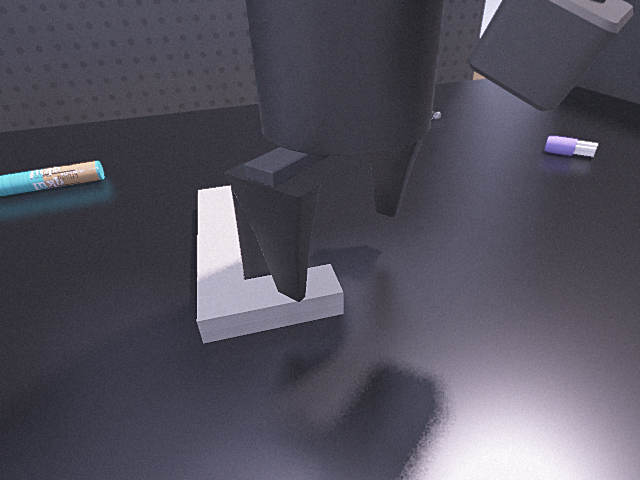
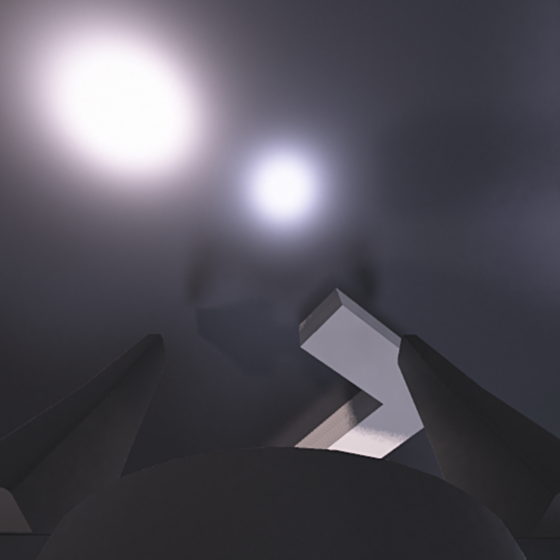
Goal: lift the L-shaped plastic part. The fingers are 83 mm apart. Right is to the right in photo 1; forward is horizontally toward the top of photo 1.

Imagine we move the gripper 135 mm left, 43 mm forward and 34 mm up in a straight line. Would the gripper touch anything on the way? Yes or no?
No
